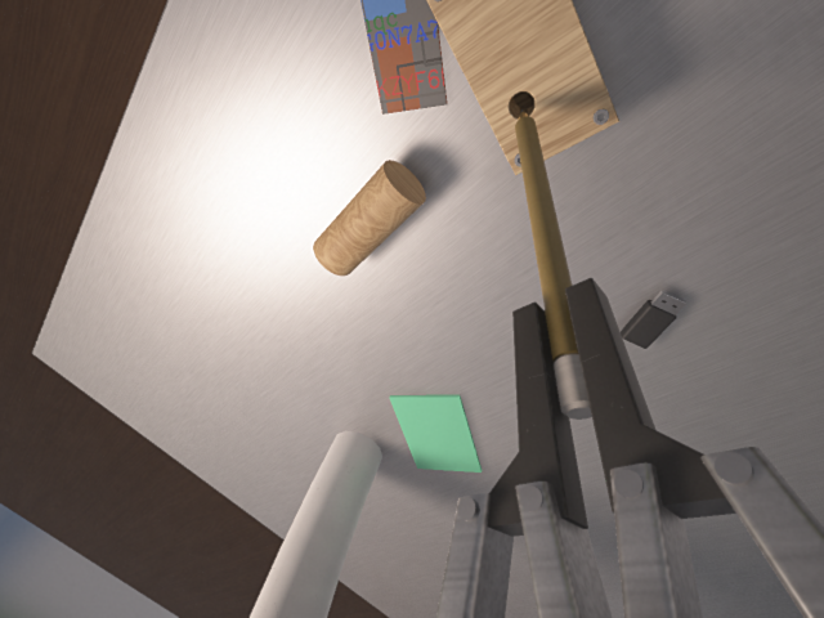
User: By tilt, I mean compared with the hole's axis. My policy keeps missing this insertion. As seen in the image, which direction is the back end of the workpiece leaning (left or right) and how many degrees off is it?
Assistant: Right, 12 degrees
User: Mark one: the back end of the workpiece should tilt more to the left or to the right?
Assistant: left
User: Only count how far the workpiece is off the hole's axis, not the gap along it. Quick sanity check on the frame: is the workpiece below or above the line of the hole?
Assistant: Below
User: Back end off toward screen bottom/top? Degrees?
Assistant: Toward screen bottom, 17°
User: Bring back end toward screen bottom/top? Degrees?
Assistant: Toward screen top, 17°
